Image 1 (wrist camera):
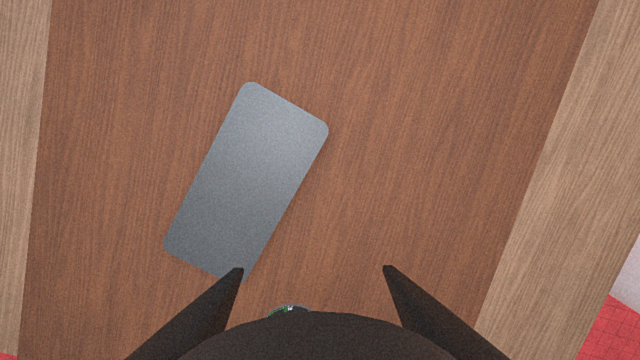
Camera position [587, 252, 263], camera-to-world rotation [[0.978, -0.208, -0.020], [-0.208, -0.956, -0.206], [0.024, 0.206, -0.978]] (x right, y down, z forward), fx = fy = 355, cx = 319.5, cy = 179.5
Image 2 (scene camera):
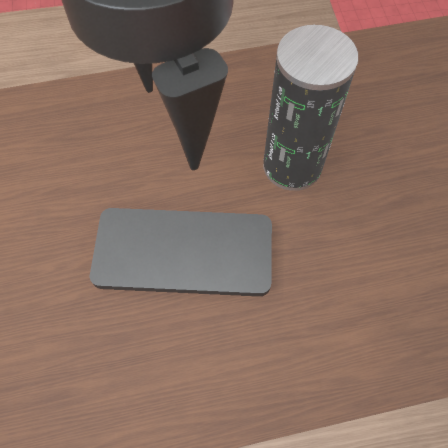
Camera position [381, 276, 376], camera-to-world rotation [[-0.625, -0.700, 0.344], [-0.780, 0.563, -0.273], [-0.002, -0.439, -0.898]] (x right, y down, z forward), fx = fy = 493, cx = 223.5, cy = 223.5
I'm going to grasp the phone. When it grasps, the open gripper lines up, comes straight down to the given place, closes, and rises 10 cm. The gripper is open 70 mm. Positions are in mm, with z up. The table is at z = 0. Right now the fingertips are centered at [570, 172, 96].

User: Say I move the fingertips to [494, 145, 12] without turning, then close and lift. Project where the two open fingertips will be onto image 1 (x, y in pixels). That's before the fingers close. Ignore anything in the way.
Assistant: [175, 274] and [268, 272]

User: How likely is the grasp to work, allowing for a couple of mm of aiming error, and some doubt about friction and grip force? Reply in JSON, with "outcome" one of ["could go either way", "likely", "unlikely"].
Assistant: {"outcome": "unlikely"}
